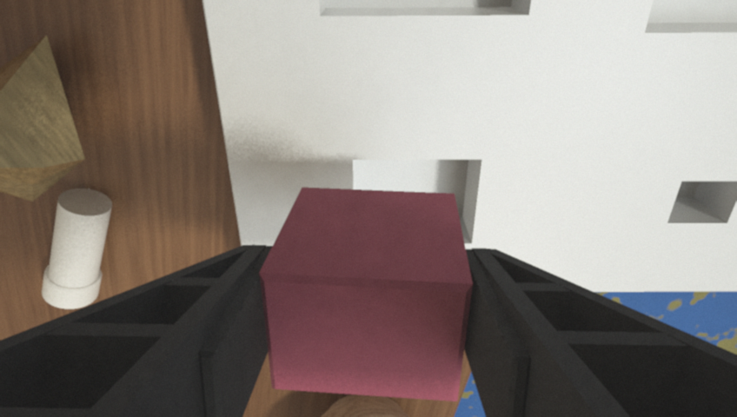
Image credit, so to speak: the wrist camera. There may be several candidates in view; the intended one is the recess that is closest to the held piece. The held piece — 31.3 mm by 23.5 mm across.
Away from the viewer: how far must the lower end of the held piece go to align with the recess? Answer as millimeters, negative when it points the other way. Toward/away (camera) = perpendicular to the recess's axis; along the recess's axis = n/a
10

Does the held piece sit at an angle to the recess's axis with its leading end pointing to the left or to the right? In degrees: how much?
right, 4°

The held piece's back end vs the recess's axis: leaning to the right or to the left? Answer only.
left

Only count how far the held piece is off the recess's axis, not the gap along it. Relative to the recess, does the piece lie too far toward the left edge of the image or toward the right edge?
It lies too far toward the left edge.

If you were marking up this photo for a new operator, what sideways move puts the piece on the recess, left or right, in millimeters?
Right, 10 mm

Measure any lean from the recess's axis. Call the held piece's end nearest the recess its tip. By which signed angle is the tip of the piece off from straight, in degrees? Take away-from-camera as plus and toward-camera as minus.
+3°

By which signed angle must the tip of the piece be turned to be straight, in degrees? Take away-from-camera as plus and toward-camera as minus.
-3°

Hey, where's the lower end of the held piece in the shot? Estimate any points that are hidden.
(376, 237)

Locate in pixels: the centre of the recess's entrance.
(415, 203)

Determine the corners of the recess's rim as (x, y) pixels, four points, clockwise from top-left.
(352, 159), (482, 159), (472, 243), (354, 244)

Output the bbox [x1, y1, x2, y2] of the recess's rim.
[352, 159, 482, 244]

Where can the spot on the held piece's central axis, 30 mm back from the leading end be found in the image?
(365, 330)

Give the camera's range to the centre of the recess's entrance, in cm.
13.6 cm

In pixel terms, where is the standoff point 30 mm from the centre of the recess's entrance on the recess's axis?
(426, 266)

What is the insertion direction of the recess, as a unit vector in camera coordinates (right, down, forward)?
[0.00, -0.48, 0.88]

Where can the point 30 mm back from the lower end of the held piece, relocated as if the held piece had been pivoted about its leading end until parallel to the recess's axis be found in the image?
(379, 337)

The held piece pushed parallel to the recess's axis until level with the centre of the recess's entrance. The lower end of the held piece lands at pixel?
(375, 176)

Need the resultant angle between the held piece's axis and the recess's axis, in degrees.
5°

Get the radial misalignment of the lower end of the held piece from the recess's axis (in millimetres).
14 mm
